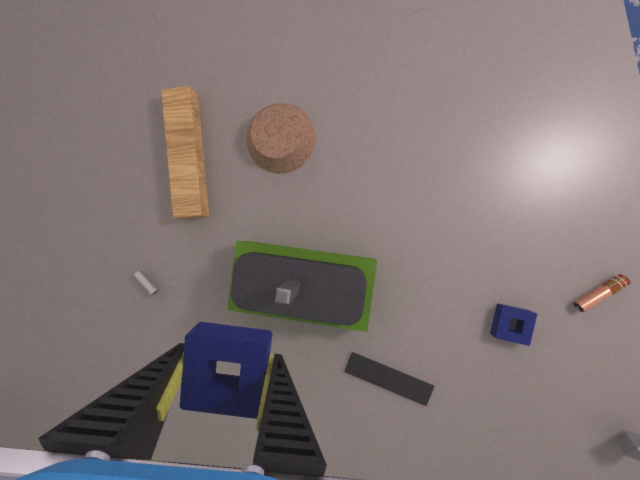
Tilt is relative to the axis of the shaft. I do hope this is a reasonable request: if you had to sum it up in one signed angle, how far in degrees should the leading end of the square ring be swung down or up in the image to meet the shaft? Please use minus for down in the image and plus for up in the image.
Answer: -7°
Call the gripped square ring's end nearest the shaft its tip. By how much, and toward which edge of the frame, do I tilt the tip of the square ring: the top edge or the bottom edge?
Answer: 7° toward the bottom edge
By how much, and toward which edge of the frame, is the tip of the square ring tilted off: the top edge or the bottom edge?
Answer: 7° toward the top edge
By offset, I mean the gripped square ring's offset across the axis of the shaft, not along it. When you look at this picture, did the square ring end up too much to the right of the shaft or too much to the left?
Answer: left
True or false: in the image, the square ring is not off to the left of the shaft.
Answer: False
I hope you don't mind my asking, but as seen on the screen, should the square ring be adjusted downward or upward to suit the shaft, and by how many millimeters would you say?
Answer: Upward, 10 mm
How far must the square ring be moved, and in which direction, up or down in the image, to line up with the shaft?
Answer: 10 mm up
